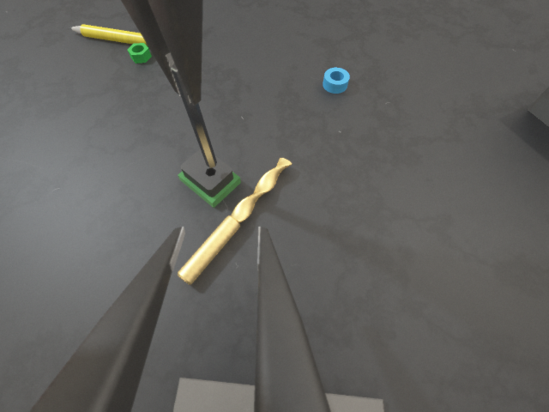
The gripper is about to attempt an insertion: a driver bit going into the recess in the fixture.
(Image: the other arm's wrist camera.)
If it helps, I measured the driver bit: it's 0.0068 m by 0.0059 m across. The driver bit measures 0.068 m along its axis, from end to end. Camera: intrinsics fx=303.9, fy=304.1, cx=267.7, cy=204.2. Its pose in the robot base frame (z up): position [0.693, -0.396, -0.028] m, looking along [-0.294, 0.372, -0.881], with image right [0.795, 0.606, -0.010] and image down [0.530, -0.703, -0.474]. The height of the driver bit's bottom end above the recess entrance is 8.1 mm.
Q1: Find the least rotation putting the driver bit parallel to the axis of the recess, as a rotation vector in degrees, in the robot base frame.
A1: [0, 3, 0]
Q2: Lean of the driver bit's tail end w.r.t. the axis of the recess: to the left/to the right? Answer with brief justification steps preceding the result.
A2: Lower end at (211, 164)
30 mm back along its center line: (200, 129)
If it were straight, that would be at (202, 131)
The difference has a component of 1.7 px to the left
At about 1.88 px/mm, that's 1.7 / 1.88 = 0.9 mm
Its tail end leans asin(0.9 / 30) = 2° that way, so its lower end points to the right
Answer: left
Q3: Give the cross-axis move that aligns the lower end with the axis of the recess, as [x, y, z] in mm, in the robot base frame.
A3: [-1.5, -1.5, 0.0]
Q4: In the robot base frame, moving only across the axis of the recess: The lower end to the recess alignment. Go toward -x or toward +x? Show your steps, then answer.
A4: Move to the right ≈ -2.1 mm, along [0.56, 0.83, 0.00]
Move away from the viewer ≈ 0.4 mm, along [-0.83, 0.56, 0.00]
x: -2.1 × 0.56 + 0.4 × -0.83 = -1.5 mm
Answer: -x
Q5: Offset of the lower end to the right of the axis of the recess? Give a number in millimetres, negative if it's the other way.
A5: 2.1
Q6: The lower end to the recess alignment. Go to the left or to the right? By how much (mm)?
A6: 2.1 mm left
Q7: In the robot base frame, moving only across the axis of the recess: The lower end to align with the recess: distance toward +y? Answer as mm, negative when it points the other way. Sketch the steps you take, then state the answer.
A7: Move to the right ≈ -2.1 mm, along [0.56, 0.83, 0.00]
Move away from the viewer ≈ 0.4 mm, along [-0.83, 0.56, 0.00]
y: -2.1 × 0.83 + 0.4 × 0.56 = -1.5 mm
Answer: -1.5
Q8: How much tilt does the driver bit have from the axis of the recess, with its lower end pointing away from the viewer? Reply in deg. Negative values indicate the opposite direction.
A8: -3
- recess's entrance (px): (210, 172)
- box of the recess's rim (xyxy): [205, 167, 216, 176]
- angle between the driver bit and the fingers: 3°
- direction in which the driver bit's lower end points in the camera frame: [0.05, 0.51, 0.86]
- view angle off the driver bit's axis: 40°
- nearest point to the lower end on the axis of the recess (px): (208, 164)
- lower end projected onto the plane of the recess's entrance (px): (214, 171)
